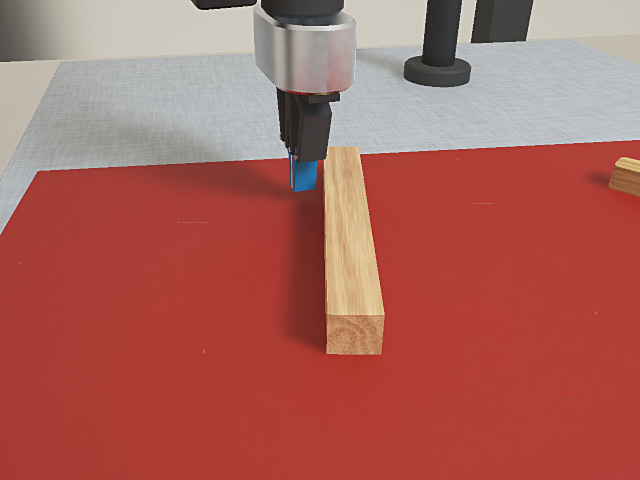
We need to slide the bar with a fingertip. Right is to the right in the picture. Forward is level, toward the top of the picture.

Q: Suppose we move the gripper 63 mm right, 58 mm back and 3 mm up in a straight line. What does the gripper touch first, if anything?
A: The bar
